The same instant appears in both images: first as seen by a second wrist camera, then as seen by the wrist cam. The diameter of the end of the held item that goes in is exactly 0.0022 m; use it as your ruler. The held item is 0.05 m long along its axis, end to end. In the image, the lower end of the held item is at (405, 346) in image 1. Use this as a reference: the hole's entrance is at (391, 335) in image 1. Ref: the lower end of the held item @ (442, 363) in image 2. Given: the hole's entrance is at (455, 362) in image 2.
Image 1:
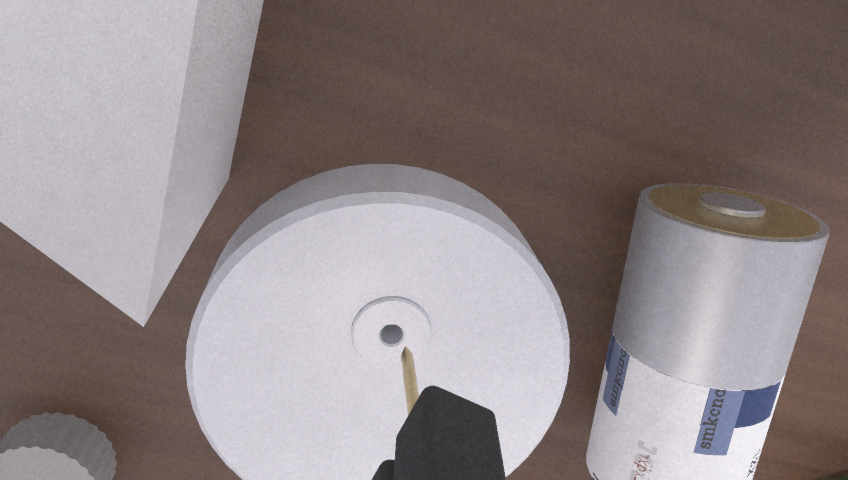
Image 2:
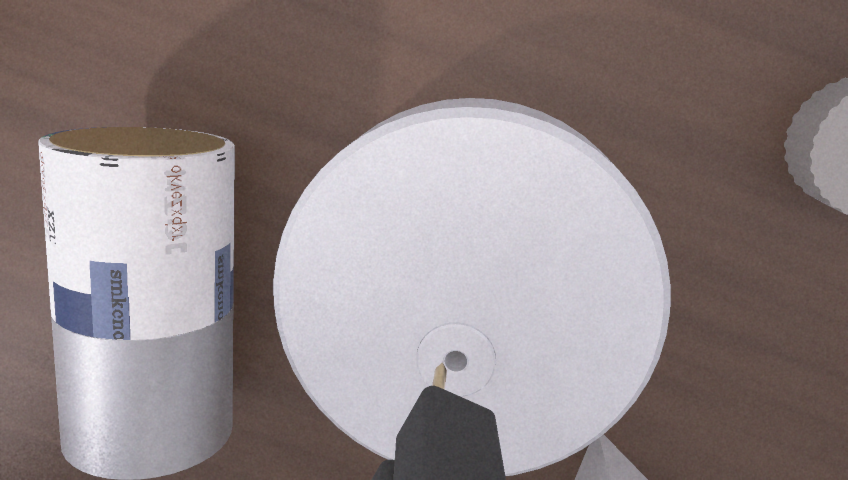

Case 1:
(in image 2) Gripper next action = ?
Shift the held item 2.4 mm right and 0.7 mm away from the camera. Then guide it straight in.
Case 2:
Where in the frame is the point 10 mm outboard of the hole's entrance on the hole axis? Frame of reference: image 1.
(394, 364)
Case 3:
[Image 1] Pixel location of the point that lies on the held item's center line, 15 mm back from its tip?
(412, 394)
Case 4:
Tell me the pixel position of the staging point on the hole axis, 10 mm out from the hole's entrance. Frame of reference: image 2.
(452, 388)
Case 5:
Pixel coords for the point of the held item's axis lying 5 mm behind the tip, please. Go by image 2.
(440, 375)
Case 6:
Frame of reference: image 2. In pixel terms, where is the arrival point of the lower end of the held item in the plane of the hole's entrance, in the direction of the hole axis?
(443, 356)
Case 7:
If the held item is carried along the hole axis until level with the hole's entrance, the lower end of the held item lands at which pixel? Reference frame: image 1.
(404, 339)
